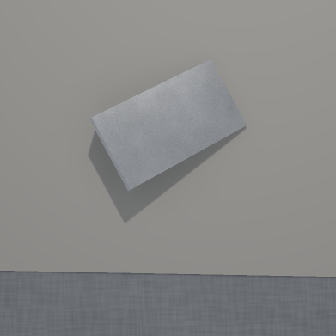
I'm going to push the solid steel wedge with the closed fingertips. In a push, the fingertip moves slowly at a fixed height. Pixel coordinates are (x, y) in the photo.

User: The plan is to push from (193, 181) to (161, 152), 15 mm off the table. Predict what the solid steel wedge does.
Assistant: It slides, and turns clockwise by about 5° (seen from above).
